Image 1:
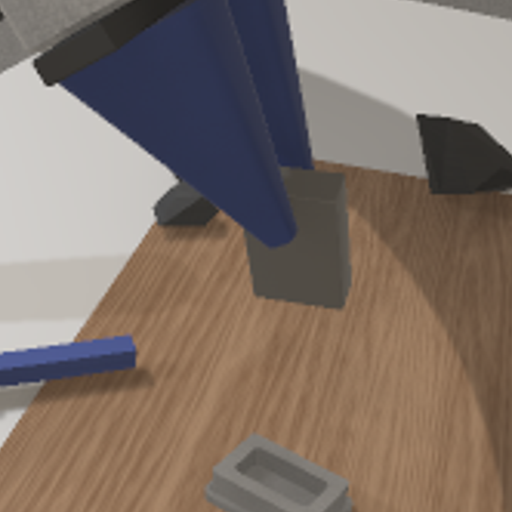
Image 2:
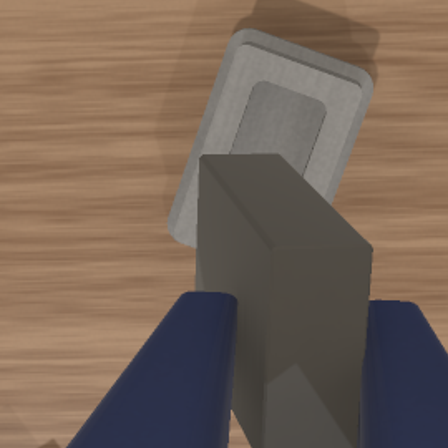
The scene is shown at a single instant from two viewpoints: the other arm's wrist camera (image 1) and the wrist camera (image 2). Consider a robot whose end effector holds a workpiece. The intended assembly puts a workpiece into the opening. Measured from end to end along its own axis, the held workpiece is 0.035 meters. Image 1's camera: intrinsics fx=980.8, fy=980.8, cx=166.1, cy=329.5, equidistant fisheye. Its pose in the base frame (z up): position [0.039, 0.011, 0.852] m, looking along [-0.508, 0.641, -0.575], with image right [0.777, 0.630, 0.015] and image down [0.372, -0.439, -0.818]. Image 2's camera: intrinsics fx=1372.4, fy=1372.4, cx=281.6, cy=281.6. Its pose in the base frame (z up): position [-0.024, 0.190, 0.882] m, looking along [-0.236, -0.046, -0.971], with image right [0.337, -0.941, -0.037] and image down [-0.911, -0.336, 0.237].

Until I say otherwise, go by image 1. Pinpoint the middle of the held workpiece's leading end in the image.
x=303, y=289
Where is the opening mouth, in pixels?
x=281, y=476
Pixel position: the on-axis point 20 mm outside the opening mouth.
x=288, y=422
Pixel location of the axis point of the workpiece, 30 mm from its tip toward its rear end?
x=292, y=198
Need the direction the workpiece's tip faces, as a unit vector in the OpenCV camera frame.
[0.17, 0.65, 0.74]
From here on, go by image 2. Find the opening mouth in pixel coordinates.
x=266, y=164
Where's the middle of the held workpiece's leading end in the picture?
x=236, y=246
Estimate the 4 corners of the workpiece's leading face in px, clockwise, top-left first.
x=198, y=153, x=281, y=153, x=272, y=334, x=192, y=337
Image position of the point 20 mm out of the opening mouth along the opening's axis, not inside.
x=260, y=185
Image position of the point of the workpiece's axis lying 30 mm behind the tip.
x=302, y=340
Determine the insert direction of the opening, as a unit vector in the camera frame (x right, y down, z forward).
[0.04, -0.24, 0.97]
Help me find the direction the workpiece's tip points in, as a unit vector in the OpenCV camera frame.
[-0.25, -0.33, 0.91]
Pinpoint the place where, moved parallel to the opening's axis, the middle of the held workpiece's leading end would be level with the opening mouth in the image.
x=263, y=165
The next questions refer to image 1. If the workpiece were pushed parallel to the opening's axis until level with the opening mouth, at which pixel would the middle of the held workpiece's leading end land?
x=281, y=474
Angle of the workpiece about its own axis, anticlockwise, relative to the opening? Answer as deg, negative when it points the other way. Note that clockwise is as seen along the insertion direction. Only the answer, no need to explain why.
17.3
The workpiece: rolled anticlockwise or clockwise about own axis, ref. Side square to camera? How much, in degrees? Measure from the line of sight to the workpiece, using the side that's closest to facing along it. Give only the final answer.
Clockwise, 19.7 deg
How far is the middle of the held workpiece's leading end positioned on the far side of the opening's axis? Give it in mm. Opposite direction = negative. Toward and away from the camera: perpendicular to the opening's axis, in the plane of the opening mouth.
1
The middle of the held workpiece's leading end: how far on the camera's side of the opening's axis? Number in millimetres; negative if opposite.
-1
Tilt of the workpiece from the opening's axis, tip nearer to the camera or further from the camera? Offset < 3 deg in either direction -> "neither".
Further
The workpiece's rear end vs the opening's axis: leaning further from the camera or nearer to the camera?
Nearer
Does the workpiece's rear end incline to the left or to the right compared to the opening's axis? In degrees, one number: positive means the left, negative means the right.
8.4
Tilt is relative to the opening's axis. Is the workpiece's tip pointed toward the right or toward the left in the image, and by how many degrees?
Toward the right, 8.4°
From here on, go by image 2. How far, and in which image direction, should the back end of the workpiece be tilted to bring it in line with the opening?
16.4° to the left
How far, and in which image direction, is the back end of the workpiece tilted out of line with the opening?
16.4° to the right
